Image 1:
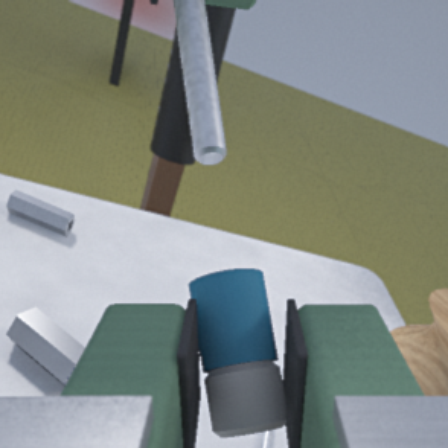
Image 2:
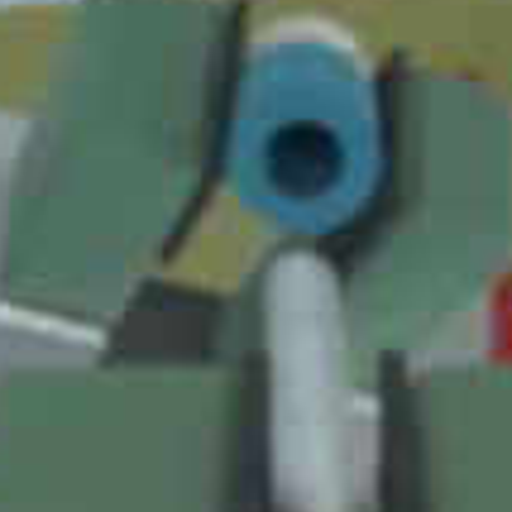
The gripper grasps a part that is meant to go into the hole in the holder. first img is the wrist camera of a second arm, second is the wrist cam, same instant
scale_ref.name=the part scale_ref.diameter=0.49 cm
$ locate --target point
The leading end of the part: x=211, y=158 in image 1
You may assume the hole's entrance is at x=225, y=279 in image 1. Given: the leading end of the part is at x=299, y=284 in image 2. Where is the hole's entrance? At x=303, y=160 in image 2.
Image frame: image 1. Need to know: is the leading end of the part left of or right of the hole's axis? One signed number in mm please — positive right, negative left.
0.9
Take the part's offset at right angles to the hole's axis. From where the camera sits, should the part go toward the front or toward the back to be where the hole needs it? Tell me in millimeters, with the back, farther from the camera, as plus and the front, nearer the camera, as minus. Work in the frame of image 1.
+3.0 mm
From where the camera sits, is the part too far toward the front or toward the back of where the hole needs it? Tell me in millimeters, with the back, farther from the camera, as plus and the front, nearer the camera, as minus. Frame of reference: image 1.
-3.0 mm
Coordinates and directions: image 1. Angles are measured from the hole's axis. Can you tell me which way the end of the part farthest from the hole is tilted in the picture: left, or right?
Right
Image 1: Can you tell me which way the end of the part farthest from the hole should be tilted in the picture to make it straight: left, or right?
Left
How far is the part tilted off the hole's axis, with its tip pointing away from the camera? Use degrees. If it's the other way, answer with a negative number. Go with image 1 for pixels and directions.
-1.7
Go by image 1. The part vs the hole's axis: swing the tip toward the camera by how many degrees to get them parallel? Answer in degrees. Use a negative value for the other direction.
-1.7
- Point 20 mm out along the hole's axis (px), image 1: x=205, y=157
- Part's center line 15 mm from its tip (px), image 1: x=198, y=68
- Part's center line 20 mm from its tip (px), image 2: x=310, y=407
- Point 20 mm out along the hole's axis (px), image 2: x=302, y=251
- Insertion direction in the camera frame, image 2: [0.01, -0.49, 0.87]
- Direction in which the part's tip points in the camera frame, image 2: [-0.03, -0.47, 0.88]
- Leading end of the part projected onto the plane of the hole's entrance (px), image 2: x=300, y=198
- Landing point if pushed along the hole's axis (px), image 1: x=230, y=274
